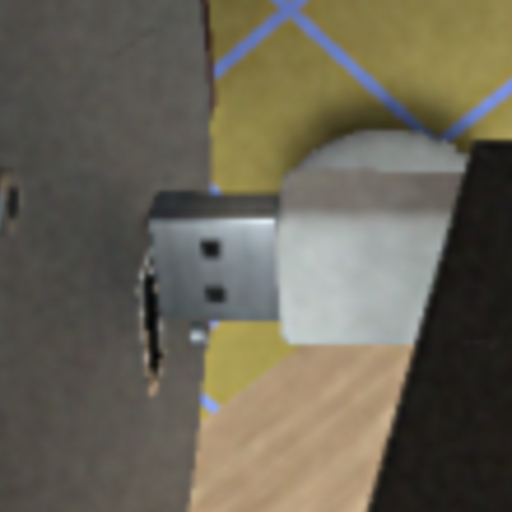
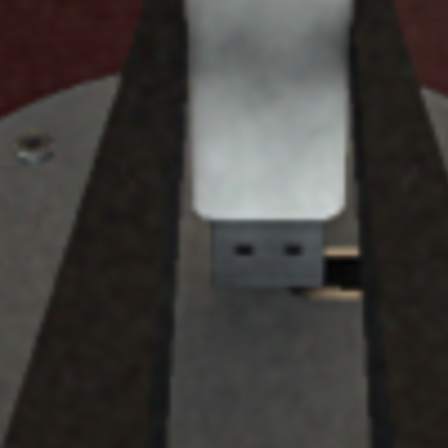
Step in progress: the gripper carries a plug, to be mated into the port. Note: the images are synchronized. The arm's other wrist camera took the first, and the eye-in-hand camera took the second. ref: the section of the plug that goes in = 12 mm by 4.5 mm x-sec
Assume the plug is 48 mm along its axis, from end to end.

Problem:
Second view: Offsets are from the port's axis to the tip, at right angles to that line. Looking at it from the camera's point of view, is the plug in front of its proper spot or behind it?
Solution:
front

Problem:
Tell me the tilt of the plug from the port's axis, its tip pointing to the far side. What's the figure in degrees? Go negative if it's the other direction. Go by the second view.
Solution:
0

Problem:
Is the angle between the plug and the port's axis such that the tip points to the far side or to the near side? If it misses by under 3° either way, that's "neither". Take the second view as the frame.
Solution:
neither

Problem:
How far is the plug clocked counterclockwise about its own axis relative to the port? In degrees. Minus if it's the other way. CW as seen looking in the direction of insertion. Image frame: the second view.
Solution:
+2

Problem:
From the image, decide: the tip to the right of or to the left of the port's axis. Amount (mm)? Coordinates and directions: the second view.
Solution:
left, 9.4 mm

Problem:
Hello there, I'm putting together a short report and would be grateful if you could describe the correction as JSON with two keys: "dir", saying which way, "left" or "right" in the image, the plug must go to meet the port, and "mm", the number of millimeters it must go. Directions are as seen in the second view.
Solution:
{"dir": "right", "mm": 9.4}

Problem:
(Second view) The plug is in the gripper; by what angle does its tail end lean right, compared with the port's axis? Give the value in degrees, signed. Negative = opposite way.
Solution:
0
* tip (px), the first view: (156, 256)
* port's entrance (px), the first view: (151, 323)
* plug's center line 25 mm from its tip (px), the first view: (421, 258)
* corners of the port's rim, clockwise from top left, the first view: (150, 255), (161, 357), (151, 390), (139, 286)
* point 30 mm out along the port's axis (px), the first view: (456, 325)
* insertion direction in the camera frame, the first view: [-1.00, -0.01, 0.00]
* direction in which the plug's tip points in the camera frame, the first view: [-1.00, -0.01, -0.01]
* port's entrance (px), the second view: (354, 273)
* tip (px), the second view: (268, 272)
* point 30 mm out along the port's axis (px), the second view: (361, 58)
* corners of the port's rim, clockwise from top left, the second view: (297, 254), (409, 257), (412, 292), (296, 289)
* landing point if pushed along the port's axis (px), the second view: (268, 284)
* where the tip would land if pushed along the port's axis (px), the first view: (137, 255)

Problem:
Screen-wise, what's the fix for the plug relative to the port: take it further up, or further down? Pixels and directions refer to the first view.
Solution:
Take it further down on the screen.

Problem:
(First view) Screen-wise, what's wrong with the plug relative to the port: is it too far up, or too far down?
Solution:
It's too far up on the screen.

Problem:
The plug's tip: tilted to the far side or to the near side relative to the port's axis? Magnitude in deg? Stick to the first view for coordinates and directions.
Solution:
0°
